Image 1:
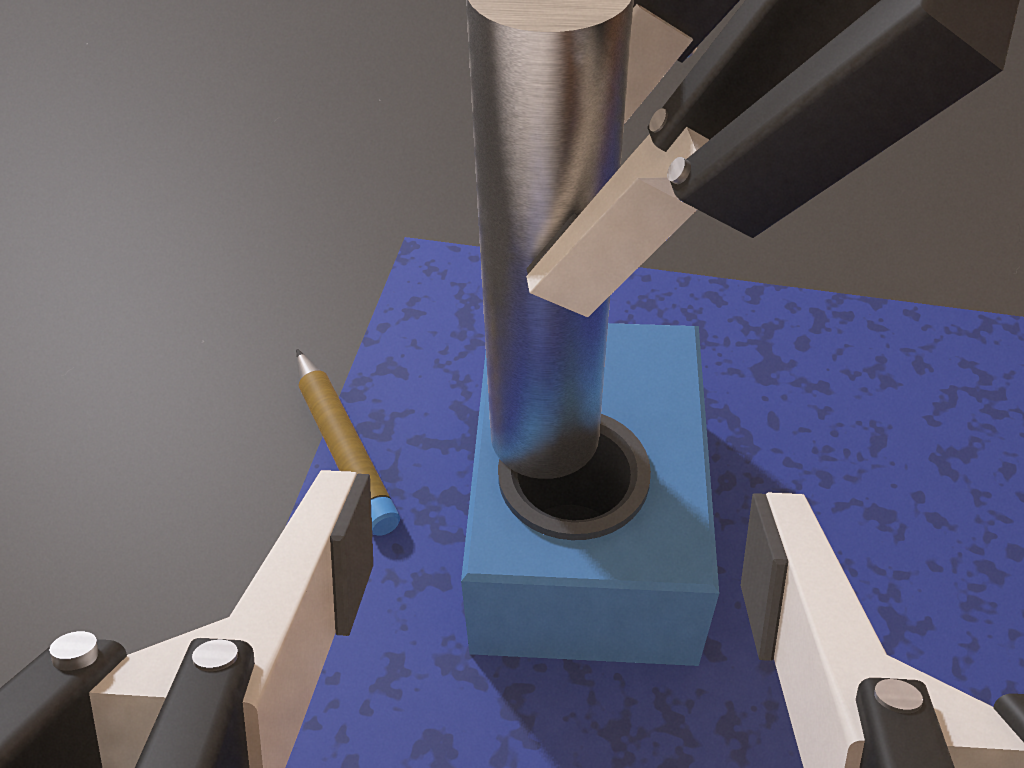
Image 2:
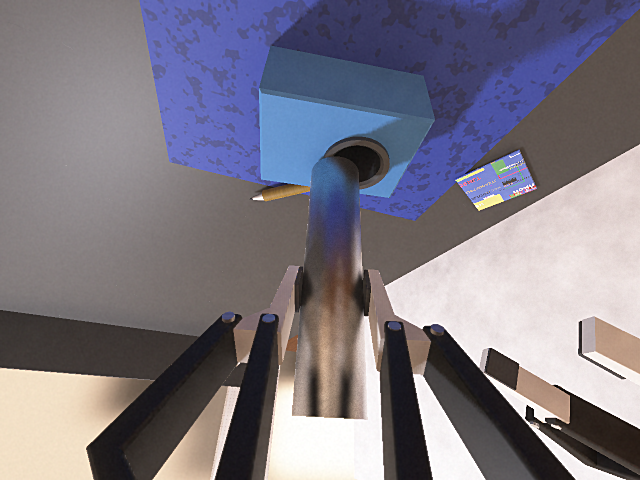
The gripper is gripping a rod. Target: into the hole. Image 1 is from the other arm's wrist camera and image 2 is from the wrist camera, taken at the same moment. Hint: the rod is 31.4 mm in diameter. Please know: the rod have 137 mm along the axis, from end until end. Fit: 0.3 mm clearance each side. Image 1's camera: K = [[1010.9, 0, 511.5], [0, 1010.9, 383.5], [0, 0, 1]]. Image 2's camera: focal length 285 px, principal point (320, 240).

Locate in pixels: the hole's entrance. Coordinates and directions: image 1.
(574, 468)

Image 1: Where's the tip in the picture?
(544, 434)

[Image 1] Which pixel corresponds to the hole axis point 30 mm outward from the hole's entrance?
(577, 401)

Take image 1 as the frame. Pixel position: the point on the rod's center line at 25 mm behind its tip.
(545, 378)

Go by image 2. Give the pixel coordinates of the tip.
(335, 174)

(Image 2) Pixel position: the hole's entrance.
(355, 167)

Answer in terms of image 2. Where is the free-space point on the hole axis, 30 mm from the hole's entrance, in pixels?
(356, 204)

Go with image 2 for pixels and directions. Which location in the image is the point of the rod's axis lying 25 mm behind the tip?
(334, 204)

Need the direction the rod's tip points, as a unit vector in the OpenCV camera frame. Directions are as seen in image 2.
[0.04, -0.85, 0.52]

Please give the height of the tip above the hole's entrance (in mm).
0.2

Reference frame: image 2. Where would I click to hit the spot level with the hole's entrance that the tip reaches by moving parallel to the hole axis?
(335, 174)

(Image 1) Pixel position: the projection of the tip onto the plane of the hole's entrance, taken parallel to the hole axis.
(544, 434)

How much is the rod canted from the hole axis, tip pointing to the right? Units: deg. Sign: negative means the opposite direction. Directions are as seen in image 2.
0

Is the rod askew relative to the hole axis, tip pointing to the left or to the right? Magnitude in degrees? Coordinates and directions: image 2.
0 deg

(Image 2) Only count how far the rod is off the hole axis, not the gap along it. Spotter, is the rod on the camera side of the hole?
No

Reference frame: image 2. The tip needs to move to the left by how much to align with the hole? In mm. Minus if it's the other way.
-13.3

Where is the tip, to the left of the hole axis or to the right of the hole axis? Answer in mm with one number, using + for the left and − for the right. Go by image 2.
13.3
